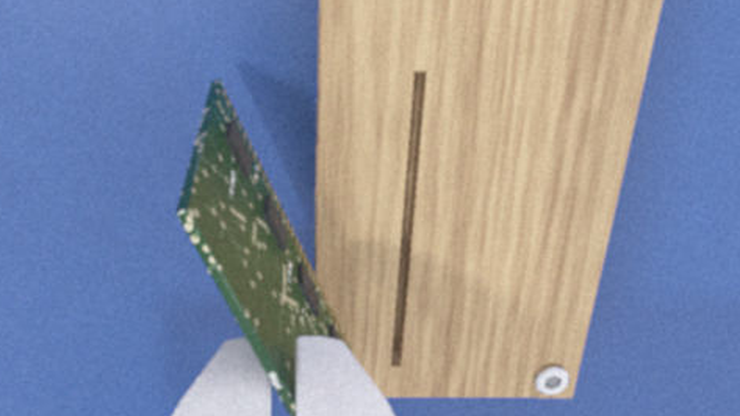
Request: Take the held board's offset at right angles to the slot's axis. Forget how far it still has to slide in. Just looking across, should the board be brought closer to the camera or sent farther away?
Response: farther away

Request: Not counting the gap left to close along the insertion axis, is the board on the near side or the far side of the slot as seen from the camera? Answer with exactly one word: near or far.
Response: near

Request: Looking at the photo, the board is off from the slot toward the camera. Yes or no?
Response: Yes

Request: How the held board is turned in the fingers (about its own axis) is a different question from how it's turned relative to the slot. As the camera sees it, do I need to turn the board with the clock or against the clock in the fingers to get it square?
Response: with

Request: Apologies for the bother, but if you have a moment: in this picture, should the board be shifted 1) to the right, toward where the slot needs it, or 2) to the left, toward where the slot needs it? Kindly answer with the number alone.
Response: 1

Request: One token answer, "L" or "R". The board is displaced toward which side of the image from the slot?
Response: L

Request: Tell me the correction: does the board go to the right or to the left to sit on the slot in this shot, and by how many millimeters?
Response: To the right, 21 millimeters

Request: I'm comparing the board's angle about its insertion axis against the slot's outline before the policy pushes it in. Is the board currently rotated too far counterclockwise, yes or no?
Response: Yes.

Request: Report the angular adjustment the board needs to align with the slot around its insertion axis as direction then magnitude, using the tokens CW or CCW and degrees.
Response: CW 23.6
